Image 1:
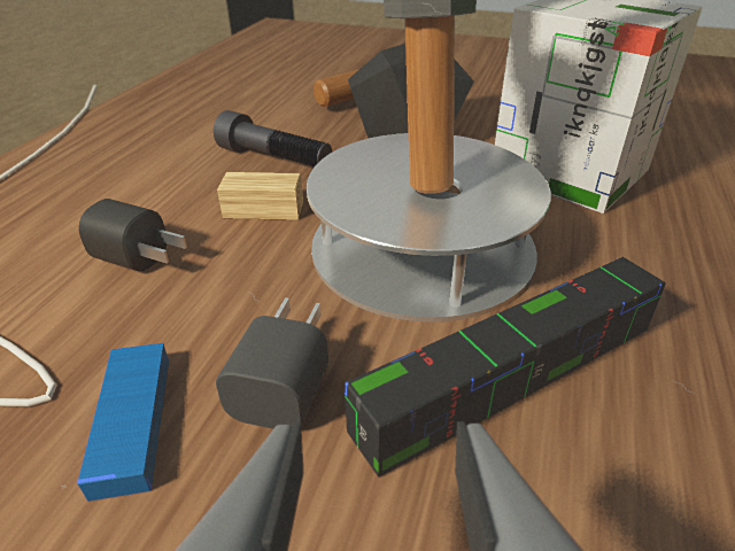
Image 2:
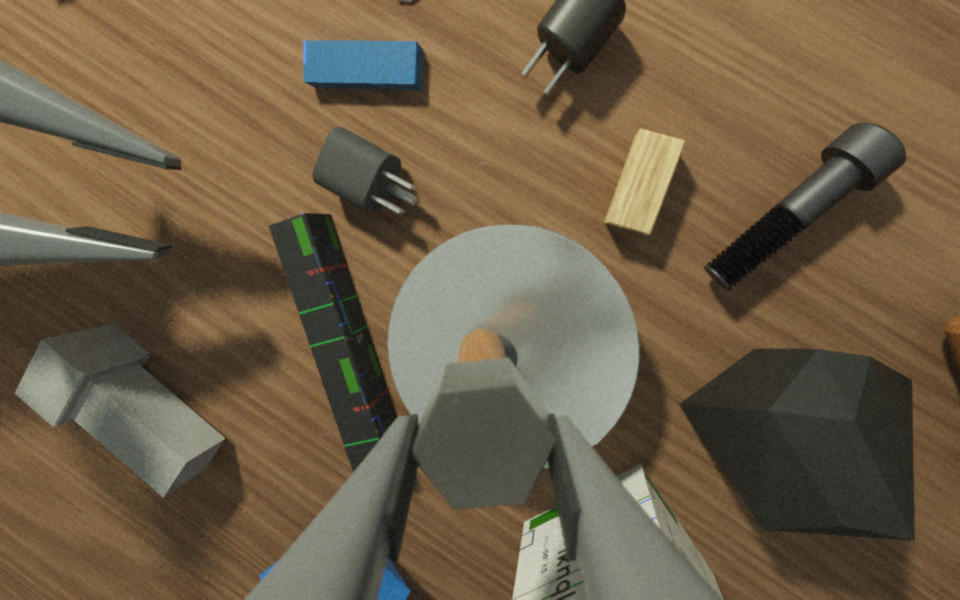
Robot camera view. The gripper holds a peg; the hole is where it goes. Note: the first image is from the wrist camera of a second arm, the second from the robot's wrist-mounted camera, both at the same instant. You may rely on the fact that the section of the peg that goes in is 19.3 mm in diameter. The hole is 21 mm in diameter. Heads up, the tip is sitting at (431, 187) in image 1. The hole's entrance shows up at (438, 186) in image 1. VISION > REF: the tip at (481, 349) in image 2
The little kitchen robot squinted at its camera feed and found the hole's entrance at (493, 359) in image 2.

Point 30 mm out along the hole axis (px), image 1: (442, 123)
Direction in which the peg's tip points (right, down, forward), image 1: [0.05, 0.88, 0.47]
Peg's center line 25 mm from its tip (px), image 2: (482, 366)
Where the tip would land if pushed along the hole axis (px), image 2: (482, 348)
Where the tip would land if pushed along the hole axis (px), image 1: (431, 193)
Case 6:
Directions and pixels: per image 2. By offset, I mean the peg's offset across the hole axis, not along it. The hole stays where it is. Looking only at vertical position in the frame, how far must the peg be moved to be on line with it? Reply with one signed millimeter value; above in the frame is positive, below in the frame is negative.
-5 mm
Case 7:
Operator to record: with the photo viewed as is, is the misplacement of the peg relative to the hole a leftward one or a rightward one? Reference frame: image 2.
Leftward
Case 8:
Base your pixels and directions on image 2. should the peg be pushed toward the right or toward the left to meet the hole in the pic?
toward the right
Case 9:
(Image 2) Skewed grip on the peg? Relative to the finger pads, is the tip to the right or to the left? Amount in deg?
1° left
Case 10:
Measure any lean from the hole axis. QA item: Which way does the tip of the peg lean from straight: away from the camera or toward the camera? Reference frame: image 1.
The tip leans 10° toward the camera.
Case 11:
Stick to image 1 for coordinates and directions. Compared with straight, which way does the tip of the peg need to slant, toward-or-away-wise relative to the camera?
Away from the camera
